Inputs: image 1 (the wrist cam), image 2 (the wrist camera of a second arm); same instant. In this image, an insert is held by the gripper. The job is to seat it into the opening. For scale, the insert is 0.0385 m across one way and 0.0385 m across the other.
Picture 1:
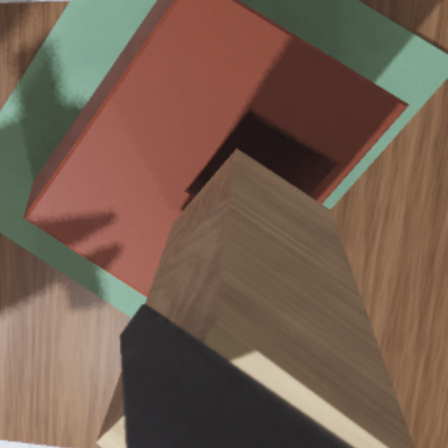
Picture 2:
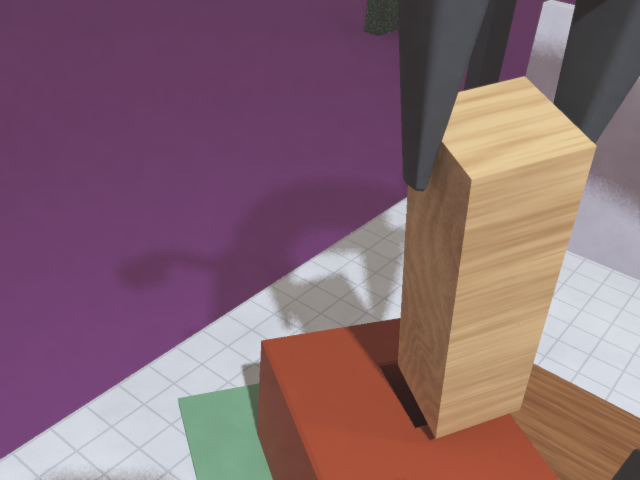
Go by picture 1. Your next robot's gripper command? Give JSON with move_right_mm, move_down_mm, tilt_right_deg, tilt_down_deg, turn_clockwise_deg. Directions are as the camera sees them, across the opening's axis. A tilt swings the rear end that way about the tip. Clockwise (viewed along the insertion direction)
{"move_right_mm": 6.8, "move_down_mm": -12.5, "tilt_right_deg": 14, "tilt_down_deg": -3, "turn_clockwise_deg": 0}
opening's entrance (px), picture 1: (260, 177)
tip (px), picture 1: (247, 216)
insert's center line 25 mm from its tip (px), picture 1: (246, 239)
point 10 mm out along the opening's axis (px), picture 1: (268, 184)
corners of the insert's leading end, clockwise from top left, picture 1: (236, 148), (330, 210), (257, 282), (173, 222)
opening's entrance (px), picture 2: (435, 386)
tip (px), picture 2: (457, 386)
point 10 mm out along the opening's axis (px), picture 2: (439, 369)
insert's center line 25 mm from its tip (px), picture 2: (462, 352)
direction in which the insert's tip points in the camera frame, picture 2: [0.05, 0.70, 0.71]
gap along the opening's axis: 13 mm
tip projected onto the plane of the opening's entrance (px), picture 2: (451, 408)
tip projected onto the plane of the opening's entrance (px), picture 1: (238, 206)
